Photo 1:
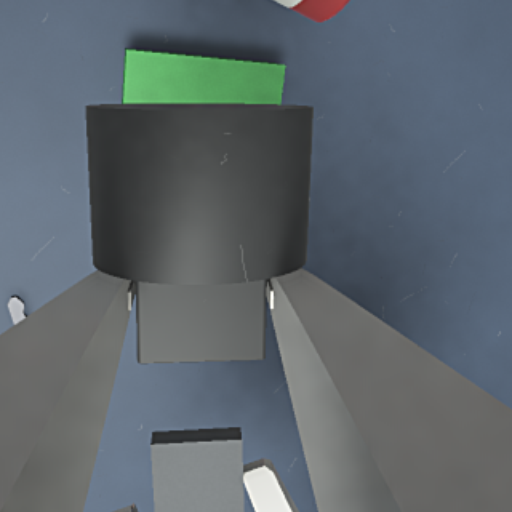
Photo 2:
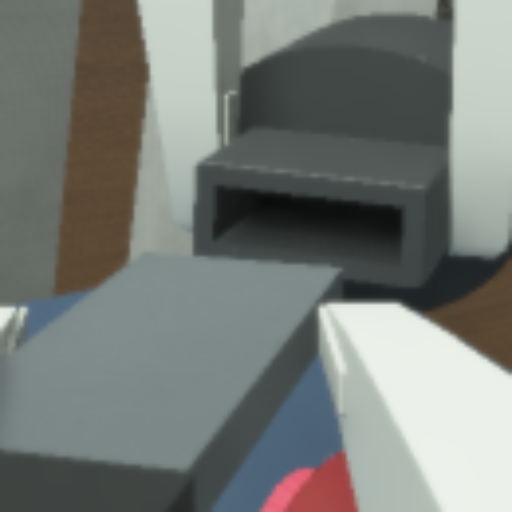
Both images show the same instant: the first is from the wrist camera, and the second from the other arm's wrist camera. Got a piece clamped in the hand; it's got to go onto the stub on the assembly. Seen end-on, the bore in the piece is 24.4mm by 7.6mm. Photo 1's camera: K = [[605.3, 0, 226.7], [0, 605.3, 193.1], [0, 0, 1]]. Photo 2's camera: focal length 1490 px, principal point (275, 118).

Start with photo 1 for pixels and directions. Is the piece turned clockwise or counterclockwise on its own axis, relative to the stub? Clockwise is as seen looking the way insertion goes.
counterclockwise
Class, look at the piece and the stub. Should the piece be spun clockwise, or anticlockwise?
clockwise
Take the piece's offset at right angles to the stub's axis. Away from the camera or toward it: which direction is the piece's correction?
Away from the camera.
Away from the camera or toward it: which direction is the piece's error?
Toward the camera.
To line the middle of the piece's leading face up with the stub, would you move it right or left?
left
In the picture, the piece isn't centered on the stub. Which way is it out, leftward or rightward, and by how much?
Rightward, 2.0 mm
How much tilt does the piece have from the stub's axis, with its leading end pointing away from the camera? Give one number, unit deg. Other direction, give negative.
+1.2
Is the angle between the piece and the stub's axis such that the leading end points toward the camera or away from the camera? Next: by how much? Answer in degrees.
away, 1.2°
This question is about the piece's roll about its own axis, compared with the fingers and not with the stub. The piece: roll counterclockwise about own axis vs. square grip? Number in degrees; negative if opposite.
+2.3
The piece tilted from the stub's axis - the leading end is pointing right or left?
left
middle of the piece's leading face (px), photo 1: (200, 350)
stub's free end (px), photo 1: (196, 435)
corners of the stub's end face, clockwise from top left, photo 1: (152, 431), (240, 426), (242, 439), (150, 444)
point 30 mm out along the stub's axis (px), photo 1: (191, 322)
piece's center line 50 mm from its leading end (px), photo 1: (200, 145)
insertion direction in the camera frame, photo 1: [0.03, 0.99, 0.16]
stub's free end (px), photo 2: (241, 285)
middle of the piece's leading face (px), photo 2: (306, 225)
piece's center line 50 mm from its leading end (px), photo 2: (390, 145)
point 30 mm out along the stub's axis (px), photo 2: (302, 222)
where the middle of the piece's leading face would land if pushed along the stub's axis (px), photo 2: (259, 274)
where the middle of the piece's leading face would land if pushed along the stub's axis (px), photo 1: (204, 438)
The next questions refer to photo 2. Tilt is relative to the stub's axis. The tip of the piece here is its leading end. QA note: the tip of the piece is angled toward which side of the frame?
Left
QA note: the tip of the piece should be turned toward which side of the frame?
Right
